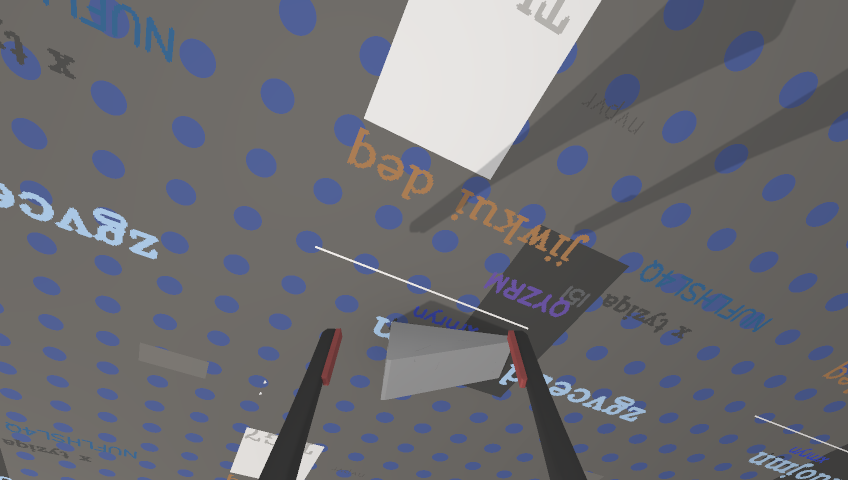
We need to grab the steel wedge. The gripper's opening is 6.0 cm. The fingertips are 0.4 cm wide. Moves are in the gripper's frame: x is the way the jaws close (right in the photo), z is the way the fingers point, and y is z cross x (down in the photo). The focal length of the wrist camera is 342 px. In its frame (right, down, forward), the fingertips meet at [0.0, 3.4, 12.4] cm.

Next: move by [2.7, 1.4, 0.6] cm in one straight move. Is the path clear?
Yes.

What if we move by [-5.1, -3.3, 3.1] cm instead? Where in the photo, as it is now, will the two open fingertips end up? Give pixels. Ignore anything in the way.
[218, 210] and [371, 211]
